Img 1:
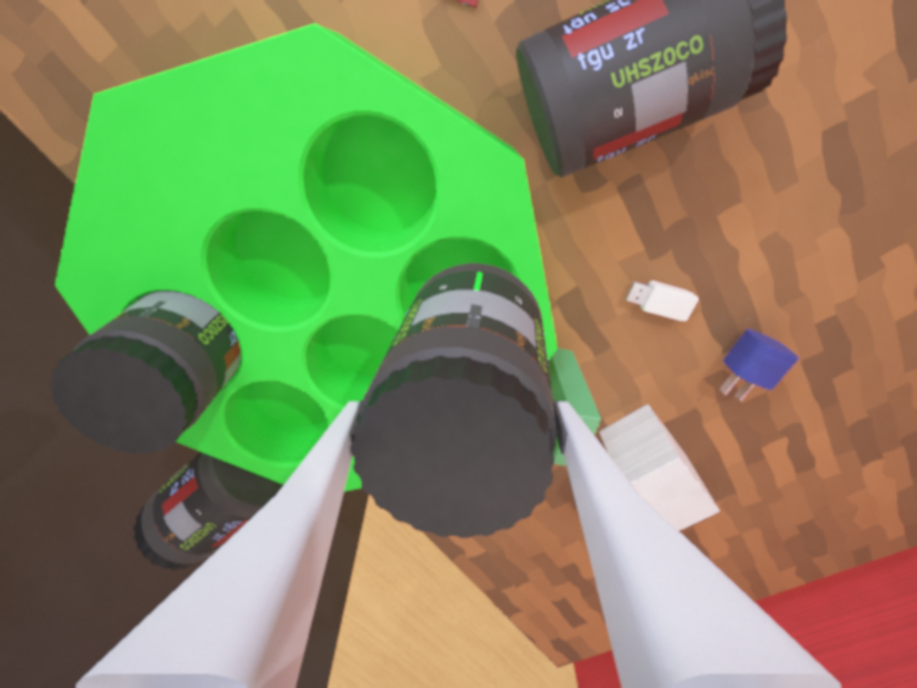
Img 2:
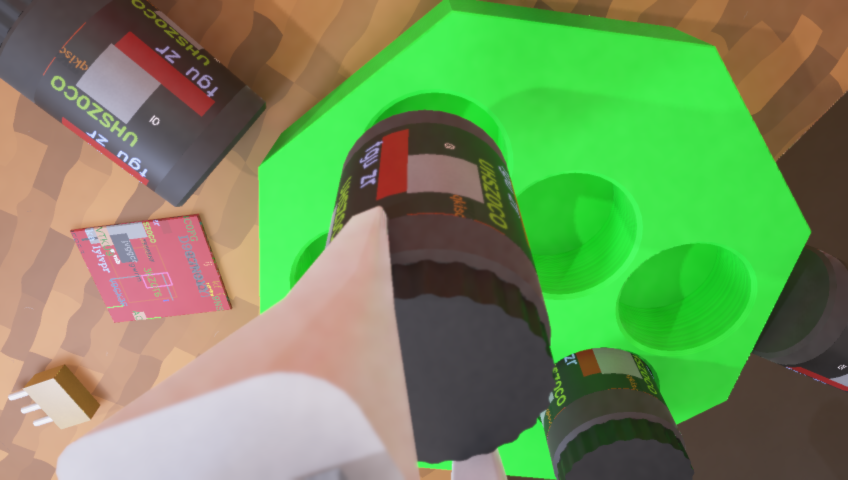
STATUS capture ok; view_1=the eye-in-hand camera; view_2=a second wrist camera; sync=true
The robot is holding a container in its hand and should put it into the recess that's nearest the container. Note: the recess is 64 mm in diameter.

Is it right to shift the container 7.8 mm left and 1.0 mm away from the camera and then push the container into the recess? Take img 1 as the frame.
Not yet. Swing the container's rear end 6° right and 2° away from the camera, pivoting on its leading end. Then make that move, and guide it straight in.
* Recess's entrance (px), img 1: (458, 298)
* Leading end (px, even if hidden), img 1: (475, 326)
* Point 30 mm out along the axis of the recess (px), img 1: (458, 323)
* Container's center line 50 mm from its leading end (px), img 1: (465, 382)
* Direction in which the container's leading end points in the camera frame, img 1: [0.11, -0.45, 0.89]
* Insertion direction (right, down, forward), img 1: [0.00, -0.48, 0.88]
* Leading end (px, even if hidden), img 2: (424, 186)
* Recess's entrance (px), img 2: (434, 167)
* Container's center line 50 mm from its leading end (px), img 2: (427, 269)
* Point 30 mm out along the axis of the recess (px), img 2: (435, 196)
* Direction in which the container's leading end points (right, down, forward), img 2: [-0.01, -0.57, 0.82]
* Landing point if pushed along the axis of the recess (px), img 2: (424, 153)
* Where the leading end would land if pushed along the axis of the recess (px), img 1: (473, 296)

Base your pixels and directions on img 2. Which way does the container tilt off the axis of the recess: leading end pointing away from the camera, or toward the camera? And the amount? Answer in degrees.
Toward, 6°
